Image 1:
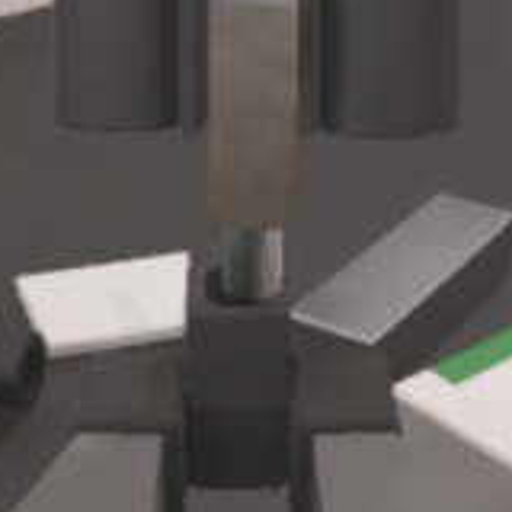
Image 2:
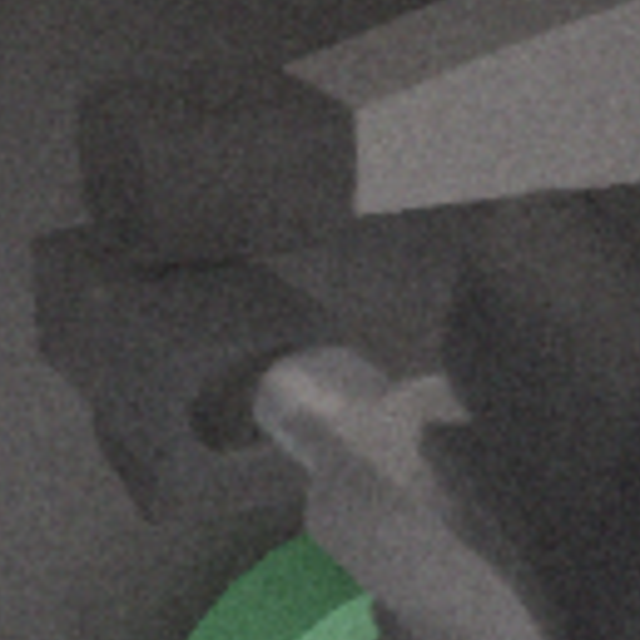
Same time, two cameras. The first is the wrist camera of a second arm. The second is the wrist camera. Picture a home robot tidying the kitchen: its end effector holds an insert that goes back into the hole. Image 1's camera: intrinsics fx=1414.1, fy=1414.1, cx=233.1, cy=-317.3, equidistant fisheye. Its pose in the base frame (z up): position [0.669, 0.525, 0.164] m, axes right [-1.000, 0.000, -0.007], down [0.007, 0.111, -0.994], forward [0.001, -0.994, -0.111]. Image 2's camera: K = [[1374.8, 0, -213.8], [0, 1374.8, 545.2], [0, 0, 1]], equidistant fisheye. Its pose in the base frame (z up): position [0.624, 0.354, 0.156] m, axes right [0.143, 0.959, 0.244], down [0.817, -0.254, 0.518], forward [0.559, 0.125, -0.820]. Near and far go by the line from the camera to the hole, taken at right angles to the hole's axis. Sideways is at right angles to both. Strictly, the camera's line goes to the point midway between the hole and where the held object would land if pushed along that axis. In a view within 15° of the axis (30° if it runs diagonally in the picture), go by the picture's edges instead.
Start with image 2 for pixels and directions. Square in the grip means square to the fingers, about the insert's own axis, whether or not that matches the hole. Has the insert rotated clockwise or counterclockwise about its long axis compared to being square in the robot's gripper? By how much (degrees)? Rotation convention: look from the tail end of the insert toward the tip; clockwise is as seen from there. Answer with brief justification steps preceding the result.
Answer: Across its tip, its midline runs from [304, 424] to [308, 350]
Square in the fingers, that would run from [299, 425] to [313, 349]
So it's rolled about 9° counterclockwise
Final answer: counterclockwise, 9 deg
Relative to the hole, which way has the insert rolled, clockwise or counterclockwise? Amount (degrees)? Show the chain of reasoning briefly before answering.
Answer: Across its tip, its midline runs from [304, 424] to [308, 350]
Matched to the hole, that would run from [304, 424] to [308, 350]
So it's rolled about 0°
Final answer: 0 deg
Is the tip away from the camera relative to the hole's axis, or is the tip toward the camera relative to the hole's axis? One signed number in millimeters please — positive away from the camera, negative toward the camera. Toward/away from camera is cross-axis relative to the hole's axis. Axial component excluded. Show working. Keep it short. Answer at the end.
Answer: Image 2: tip at [306, 388], hole at [257, 405]
Image 1: tip at [251, 280], hole at [237, 281]
Let g be the gap along the axis, d the offset away from image 2's camera, and s the offset downward in image 2
s ≈ -2.9 mm
In image 2 it looks 1.8 mm out along the axis: 0.67 g + 0.74 d + 0.02 s = 1.8
In image 1 it looks 0.1 mm out along the axis: 0.86 g - 0.36 d + 0.36 s = 0.1
Solving: g = 1.7 mm, d = 0.9 mm
Final answer: 0.9
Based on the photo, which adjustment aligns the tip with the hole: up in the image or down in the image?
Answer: down
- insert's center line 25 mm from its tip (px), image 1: [252, 54]
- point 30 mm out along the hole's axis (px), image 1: [237, 12]
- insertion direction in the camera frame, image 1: [0.00, 0.99, 0.11]
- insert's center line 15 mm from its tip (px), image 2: [443, 501]
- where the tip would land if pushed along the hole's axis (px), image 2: [292, 377]
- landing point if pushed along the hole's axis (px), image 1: [251, 294]
